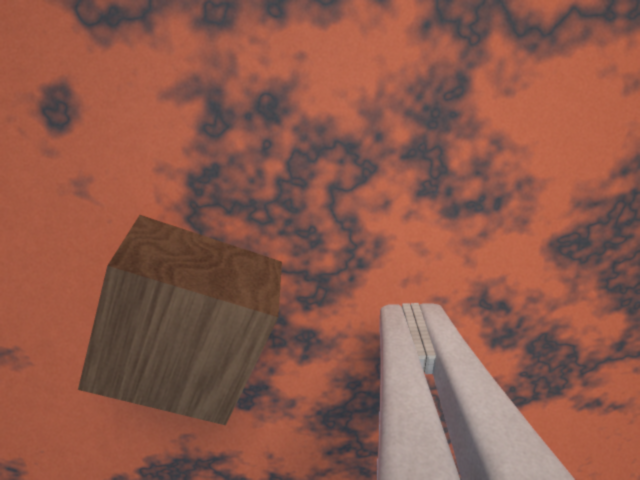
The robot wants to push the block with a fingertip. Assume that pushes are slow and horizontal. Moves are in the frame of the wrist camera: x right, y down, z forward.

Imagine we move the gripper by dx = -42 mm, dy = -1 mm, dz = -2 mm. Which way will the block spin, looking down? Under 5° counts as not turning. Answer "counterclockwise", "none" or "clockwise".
counterclockwise

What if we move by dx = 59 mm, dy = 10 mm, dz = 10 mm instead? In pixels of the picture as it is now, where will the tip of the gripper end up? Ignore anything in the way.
(615, 343)

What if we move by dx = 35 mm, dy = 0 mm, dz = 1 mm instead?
(544, 310)

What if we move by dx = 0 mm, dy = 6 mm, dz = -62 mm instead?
(505, 435)
